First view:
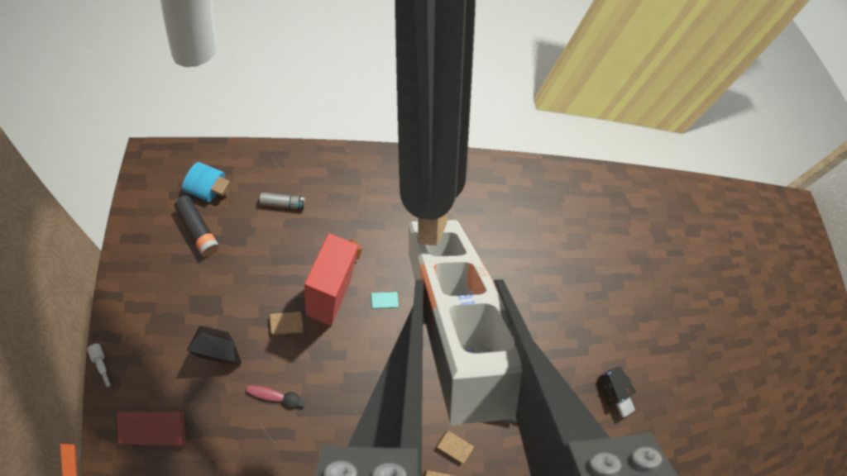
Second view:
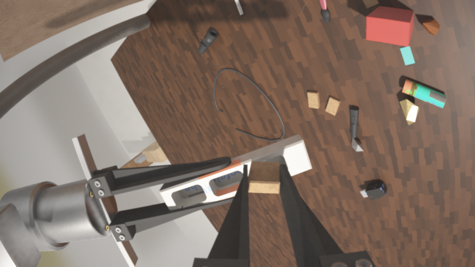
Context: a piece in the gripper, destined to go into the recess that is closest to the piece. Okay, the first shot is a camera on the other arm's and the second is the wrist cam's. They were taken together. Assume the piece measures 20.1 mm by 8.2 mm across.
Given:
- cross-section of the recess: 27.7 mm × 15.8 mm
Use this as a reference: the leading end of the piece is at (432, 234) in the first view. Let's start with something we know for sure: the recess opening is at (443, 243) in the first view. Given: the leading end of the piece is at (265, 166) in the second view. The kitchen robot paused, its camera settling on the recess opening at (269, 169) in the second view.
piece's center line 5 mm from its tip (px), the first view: (433, 224)
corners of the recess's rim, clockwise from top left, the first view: (421, 232), (456, 231), (468, 255), (429, 257)
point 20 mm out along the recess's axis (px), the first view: (445, 198)
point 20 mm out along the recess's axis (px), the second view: (271, 180)
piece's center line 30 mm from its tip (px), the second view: (263, 186)
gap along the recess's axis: 4.7 mm
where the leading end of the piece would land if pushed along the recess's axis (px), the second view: (264, 164)
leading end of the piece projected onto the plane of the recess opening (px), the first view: (432, 245)

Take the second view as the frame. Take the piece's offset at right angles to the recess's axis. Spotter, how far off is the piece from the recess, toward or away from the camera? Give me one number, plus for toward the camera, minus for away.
+4.9 mm

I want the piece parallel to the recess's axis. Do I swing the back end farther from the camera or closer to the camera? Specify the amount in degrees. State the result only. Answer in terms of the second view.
closer, 1°

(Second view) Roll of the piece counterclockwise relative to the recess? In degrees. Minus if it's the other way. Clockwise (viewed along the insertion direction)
-21

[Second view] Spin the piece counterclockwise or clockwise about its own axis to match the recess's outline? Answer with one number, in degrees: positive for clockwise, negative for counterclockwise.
-21

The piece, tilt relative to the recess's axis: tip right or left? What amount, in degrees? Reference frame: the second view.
right, 7°

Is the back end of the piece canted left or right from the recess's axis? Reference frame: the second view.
left

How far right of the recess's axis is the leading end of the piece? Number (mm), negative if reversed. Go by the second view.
-2.4

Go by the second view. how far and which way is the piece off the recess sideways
2.4 mm left
